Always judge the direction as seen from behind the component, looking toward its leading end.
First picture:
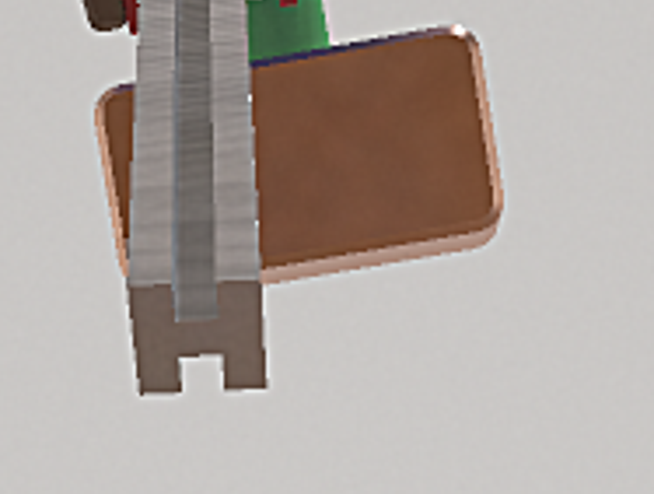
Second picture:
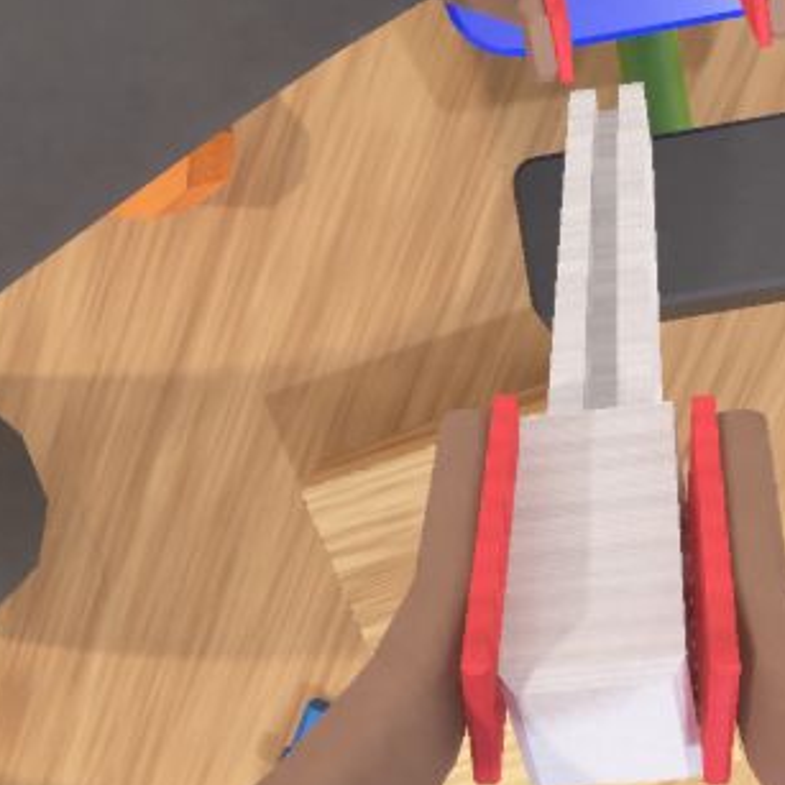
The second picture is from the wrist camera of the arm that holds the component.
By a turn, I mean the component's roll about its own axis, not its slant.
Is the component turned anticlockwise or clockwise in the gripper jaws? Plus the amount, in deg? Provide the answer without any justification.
8.0° anticlockwise

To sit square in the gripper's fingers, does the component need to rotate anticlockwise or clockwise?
Clockwise

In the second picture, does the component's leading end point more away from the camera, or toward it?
Away
